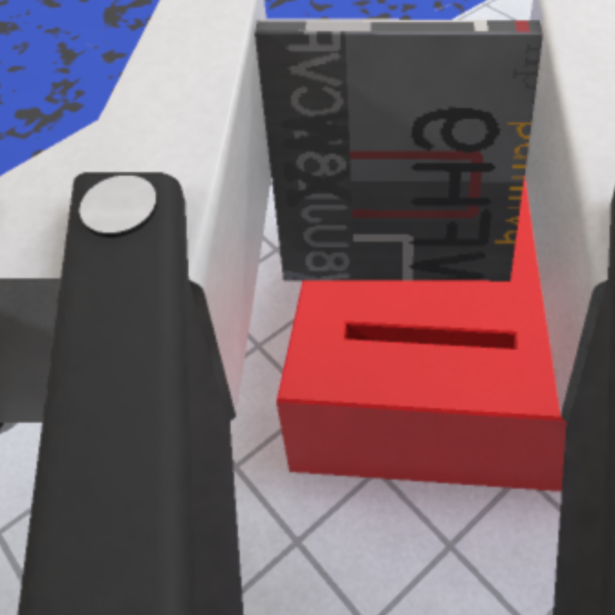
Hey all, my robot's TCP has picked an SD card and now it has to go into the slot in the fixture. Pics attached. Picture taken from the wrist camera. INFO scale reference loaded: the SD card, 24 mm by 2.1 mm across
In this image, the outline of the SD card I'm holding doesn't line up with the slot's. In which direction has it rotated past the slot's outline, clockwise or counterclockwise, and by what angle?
Counterclockwise, 4.9°.

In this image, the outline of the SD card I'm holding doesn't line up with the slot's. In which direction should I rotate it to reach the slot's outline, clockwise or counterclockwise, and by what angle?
Clockwise, 4.9°.

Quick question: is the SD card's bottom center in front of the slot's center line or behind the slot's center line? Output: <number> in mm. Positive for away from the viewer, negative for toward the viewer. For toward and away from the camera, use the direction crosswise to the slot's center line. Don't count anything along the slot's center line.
-15.9

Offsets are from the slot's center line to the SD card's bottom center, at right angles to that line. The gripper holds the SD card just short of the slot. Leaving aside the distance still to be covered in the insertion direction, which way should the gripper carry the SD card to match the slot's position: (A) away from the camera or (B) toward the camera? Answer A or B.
A

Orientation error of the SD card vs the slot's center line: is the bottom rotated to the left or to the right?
Left

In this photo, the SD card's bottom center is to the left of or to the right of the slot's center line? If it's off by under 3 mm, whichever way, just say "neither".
Left

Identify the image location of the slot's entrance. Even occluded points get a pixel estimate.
(429, 335)

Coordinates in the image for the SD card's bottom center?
(397, 274)

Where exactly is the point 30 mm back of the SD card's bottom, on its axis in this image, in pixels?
(398, 44)

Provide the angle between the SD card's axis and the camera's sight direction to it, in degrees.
39.8°

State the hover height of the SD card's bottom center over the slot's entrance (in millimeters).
32.3 mm

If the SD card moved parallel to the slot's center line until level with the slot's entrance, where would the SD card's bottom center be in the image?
(402, 438)
